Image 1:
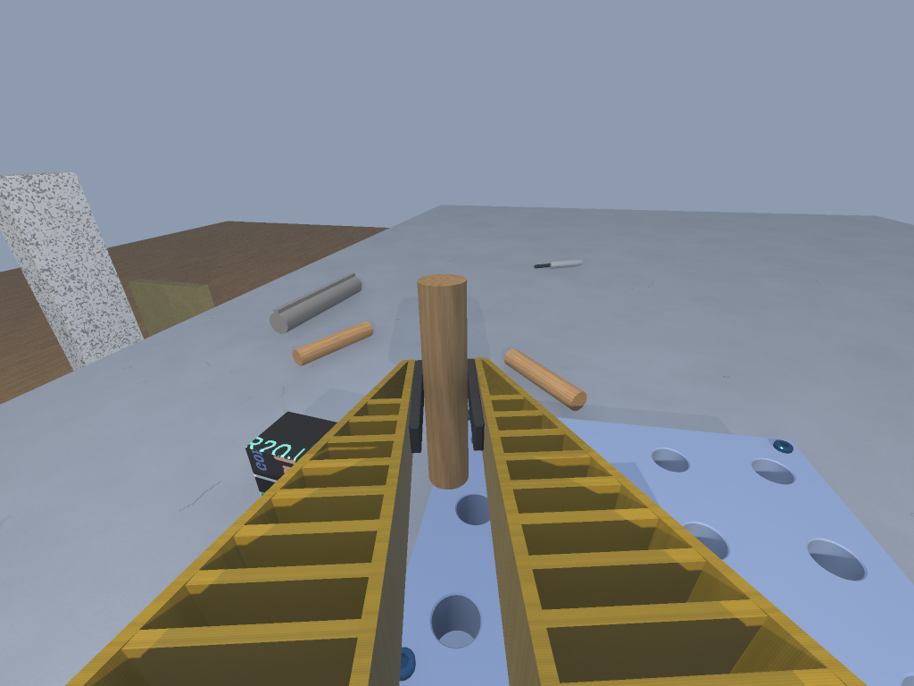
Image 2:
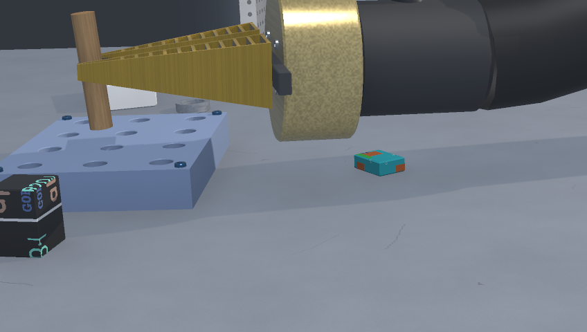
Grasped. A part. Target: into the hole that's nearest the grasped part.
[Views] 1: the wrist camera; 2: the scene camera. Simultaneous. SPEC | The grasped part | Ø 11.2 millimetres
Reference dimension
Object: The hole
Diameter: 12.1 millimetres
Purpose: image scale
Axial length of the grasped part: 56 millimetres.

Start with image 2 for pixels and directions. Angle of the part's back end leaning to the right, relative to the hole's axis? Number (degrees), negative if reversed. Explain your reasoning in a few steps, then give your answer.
Tip at [101, 127]
50 mm back along its center line: [84, 26]
If it were straight, that would be at [91, 25]
The difference has a component of 6.5 px to the left
At about 2.13 px/mm, that's 6.5 / 2.13 = 3.1 mm
Its back end leans asin(3.1 / 50) = 4° that way, so its tip points to the right
Answer: -4
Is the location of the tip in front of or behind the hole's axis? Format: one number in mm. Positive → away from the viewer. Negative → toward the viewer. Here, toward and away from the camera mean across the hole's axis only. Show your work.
Image 2: tip at [101, 127], hole at [95, 163]
Image 1: tip at [448, 475], hole at [475, 508]
Let g be the gap along the axis, d the offset away from image 2's camera, and s the offset to the right in image 2
s ≈ 4.9 mm
In image 2 it looks 17.3 mm out along the axis: 0.97 g + 0.24 d = 17.3
In image 1 it looks -7.6 mm across the axis (right is positive): 0.99 d + 0.15 s = -7.6
Solving: g = 19.9 mm, d = -8.4 mm
Answer: -8.4
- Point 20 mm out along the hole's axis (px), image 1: [475, 460]
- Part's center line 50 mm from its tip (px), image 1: [442, 306]
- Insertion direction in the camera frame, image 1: [0.01, 0.89, 0.45]
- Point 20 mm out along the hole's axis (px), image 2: [91, 124]
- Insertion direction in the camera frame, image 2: [0.05, 0.96, 0.26]
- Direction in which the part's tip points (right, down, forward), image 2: [0.11, 0.96, 0.27]
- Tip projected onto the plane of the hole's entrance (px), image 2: [105, 166]
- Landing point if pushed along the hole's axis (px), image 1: [450, 523]
